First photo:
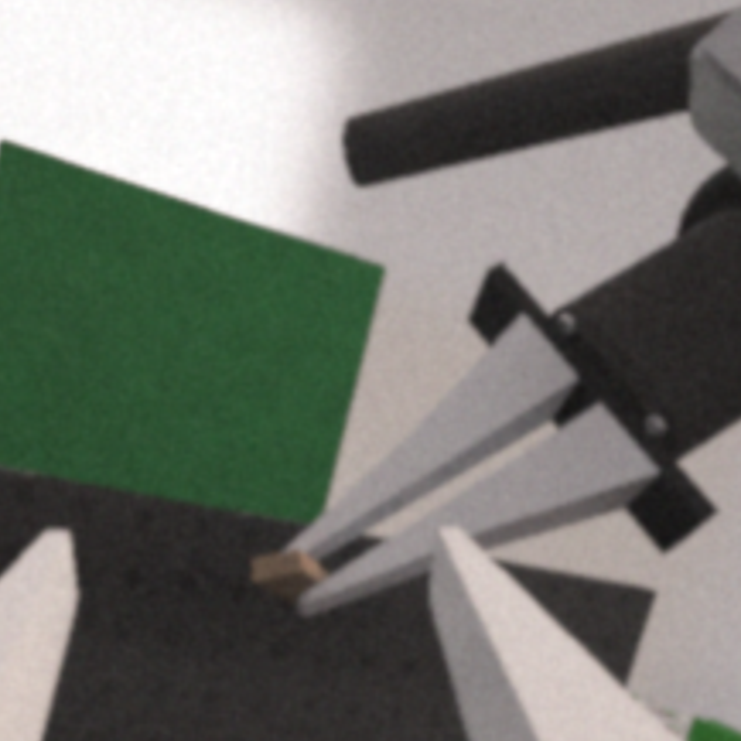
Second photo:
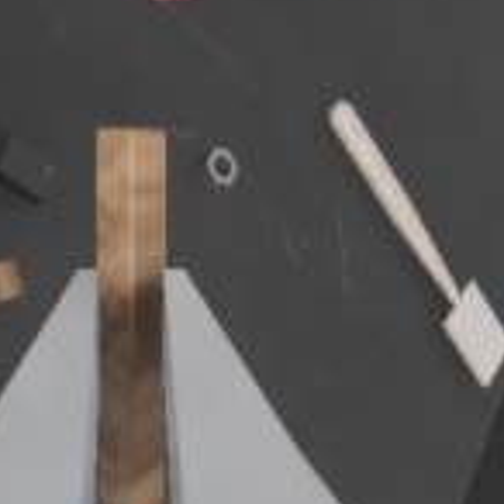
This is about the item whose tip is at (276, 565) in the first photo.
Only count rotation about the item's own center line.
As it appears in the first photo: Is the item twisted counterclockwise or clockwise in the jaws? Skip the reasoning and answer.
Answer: Clockwise
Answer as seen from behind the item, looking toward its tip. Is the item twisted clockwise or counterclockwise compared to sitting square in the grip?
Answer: Counterclockwise
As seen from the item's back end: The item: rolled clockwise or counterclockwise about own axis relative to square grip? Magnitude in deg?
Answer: Counterclockwise, 23 deg
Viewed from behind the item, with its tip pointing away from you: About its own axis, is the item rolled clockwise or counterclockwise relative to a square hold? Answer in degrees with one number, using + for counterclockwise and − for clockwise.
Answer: 23
